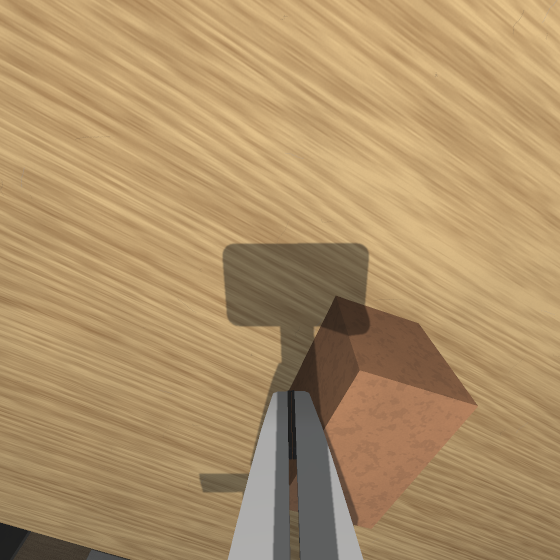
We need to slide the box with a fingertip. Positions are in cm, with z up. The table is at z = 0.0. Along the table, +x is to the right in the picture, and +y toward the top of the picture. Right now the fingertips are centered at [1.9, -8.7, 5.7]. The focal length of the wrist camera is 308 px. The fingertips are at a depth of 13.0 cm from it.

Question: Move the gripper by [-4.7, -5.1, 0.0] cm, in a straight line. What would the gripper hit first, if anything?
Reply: Nothing
